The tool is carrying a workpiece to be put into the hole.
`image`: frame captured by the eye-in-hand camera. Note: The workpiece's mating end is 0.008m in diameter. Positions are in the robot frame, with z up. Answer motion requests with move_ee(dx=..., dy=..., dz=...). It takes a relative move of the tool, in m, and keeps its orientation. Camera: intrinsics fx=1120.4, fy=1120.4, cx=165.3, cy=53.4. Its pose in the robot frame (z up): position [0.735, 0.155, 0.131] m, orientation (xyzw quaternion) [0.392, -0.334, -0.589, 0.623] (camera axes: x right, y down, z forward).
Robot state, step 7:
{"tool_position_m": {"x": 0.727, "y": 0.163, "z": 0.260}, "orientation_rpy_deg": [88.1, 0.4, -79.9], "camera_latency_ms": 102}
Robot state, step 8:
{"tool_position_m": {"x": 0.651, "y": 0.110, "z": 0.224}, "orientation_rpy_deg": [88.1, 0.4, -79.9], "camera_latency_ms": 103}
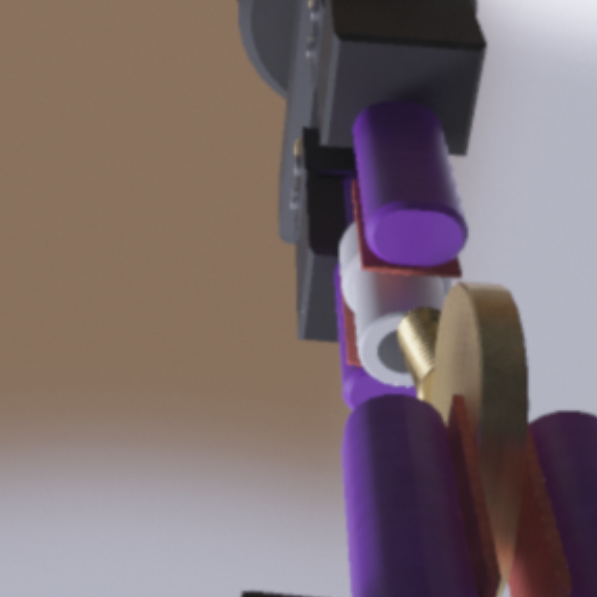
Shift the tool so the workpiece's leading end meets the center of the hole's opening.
move_ee(dx=-0.001, dy=0.002, dz=0.005)
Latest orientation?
[88.1, 0.4, -79.9]
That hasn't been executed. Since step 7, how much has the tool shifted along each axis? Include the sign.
{"x": -0.076, "y": -0.053, "z": -0.036}
